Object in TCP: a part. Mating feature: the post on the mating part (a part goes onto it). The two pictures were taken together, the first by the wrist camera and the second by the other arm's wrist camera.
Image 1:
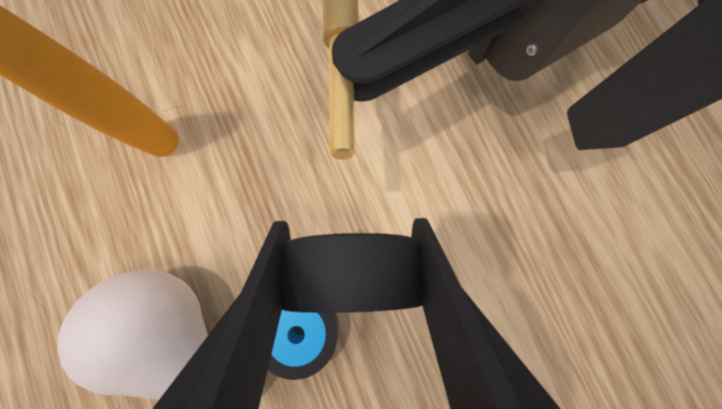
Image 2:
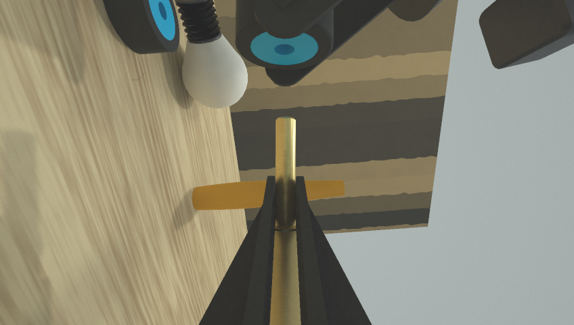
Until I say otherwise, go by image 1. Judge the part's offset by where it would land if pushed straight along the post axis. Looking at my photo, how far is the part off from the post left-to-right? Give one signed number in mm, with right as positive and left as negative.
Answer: +2.5 mm

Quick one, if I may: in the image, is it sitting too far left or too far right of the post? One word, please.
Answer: right

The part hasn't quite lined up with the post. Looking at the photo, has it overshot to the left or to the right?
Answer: It has overshot to the right.
